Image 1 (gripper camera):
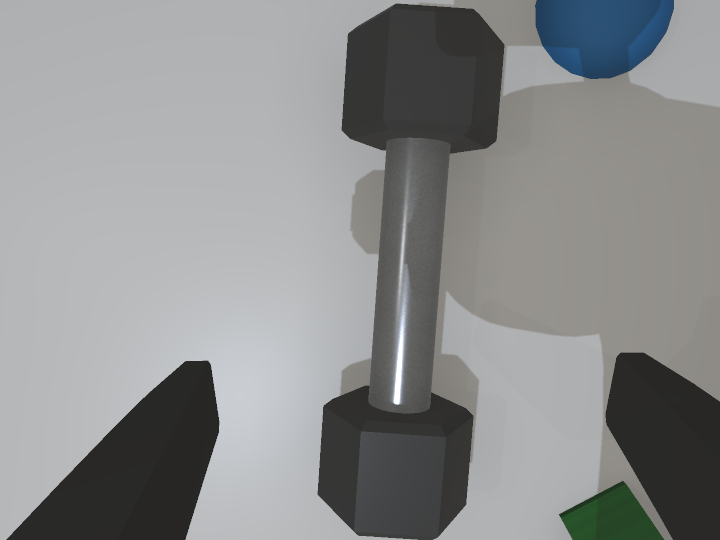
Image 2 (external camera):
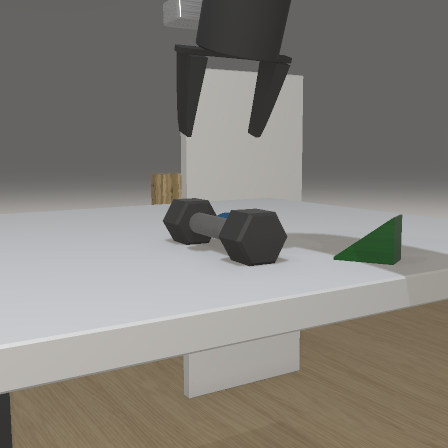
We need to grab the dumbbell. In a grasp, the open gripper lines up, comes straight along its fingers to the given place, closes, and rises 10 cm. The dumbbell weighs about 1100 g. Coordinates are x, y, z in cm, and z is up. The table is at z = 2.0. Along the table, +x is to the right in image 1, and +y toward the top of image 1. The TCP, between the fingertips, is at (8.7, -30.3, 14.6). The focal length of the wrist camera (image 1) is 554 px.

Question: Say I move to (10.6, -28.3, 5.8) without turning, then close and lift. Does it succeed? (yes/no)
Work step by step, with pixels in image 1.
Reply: Open fingertips: (330, 267) and (555, 263)
Their height above the table: 3.8 cm
Way in: clear.
The fingers overlap it by 0.2 cm from their tips.
They meet a corner or a slope.
That's too steep for friction to hold.
Answer: no

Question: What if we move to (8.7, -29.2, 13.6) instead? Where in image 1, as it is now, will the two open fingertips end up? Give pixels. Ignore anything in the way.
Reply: (225, 330) and (592, 323)
